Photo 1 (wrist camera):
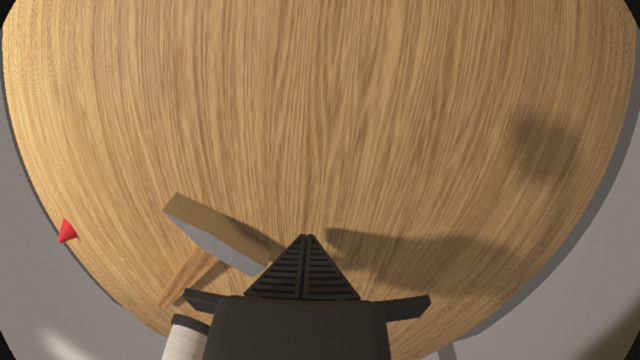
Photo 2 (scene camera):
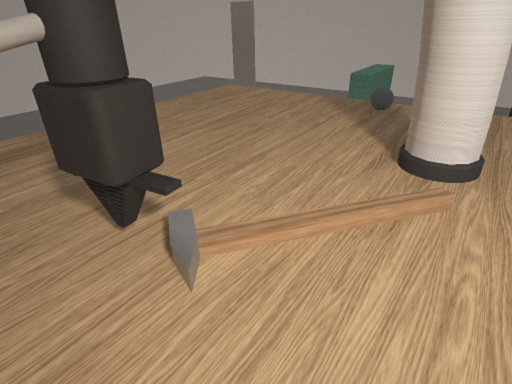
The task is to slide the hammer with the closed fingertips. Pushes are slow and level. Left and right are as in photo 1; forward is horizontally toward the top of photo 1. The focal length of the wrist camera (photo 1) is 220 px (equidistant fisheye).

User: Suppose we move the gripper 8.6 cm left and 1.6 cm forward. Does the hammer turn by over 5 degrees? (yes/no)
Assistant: yes

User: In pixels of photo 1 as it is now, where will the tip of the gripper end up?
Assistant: [177, 215]

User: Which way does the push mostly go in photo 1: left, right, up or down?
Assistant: left

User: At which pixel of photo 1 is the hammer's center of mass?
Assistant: [213, 251]

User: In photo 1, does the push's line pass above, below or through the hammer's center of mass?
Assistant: Above it
